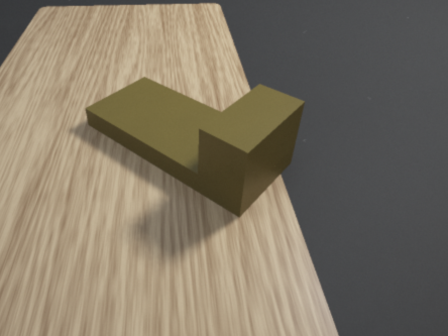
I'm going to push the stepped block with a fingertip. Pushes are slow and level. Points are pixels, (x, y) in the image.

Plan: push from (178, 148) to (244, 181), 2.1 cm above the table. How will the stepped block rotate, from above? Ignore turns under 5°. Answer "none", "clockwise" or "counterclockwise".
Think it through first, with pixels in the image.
In the image, it goes mostly right.
The center of mass is at (203, 135). Projected to the push's height, it's at (203, 128).
The push's line passes below the center of mass.
Pushing right, below the center of mass, turns it counterclockwise.
Answer: counterclockwise
